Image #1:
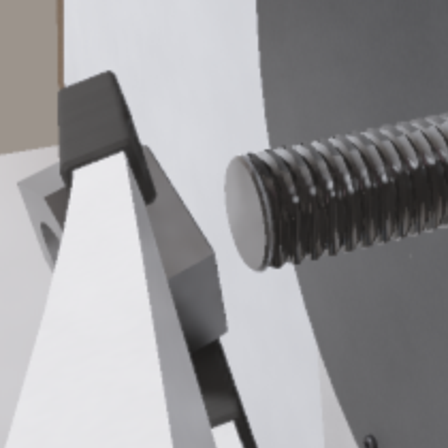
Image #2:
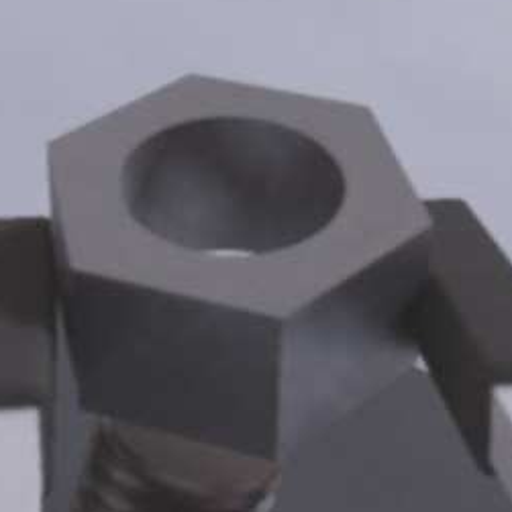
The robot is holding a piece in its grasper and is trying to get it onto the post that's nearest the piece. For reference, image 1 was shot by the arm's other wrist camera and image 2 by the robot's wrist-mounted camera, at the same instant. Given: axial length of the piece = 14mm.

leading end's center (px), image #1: x=167, y=231
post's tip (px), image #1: x=243, y=215
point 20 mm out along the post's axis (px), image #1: x=92, y=244
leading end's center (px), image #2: x=228, y=320
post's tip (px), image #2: x=194, y=422
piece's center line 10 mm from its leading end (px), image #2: x=230, y=219
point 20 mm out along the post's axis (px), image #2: x=261, y=212
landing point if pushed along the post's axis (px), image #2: x=195, y=425
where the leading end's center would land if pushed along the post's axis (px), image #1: x=244, y=215
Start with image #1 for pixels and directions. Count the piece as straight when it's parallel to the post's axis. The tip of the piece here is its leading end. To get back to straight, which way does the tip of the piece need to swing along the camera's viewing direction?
Toward the camera
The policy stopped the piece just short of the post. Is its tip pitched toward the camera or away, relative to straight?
Its tip is pitched away from the camera.
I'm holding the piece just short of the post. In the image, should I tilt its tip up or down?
Down
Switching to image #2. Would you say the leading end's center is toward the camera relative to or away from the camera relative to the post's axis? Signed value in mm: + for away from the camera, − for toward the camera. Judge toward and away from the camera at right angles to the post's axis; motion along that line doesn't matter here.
0
